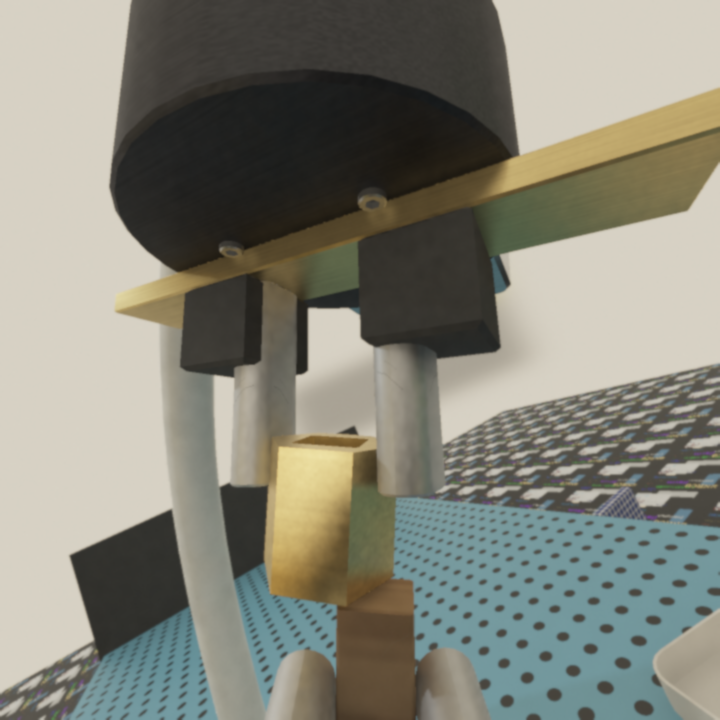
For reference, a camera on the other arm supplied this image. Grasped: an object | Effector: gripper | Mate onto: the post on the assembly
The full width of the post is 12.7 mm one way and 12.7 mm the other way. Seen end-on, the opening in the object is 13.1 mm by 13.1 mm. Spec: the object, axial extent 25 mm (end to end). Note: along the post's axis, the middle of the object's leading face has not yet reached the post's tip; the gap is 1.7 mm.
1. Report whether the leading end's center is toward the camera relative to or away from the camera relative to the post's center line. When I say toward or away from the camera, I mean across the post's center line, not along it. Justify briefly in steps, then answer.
Leading end at (326, 568), post at (377, 593)
Gap along the axis ≈ 1.7 mm
Pushed straight on, it lands at (326, 578)
Its miss has a component of 16.3 px away from the camera
Scale that way ≈ 2.53 px/mm
Offset = 16.3 / 2.53 = 6.4 mm
Final answer: Away

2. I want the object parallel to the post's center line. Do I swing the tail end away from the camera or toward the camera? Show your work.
Leading end at (326, 568)
20 mm back along its center line: (331, 465)
If it were straight, that would be at (327, 463)
The difference has a component of 1.0 px toward the camera
At about 0.74 px/mm, that's 1.0 / 0.74 = 1.4 mm
Its tail end leans asin(1.4 / 20) = 4° that way, so its leading end points away from the camera
Final answer: Away

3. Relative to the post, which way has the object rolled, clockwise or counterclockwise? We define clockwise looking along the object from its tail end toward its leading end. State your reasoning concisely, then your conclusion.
Across its leading end, its midline runs from (267, 560) to (389, 577)
Matched to the post, that would run from (267, 561) to (389, 576)
So it's rolled about 2° clockwise
Final answer: Clockwise

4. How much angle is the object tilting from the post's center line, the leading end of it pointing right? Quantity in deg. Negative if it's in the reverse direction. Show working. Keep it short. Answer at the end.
Leading end at (326, 568)
20 mm back along its center line: (331, 465)
If it were straight, that would be at (327, 463)
The difference has a component of 4.2 px right
At about 4.92 px/mm, that's 4.2 / 4.92 = 0.9 mm
Its tail end leans asin(0.9 / 20) = 3° that way, so its leading end points left
Final answer: -3
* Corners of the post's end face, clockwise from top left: (349, 575), (413, 579), (413, 616), (335, 609)
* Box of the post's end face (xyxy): [335, 575, 413, 616]
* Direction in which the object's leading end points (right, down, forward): [-0.04, 1.00, -0.08]
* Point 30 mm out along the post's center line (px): (376, 423)
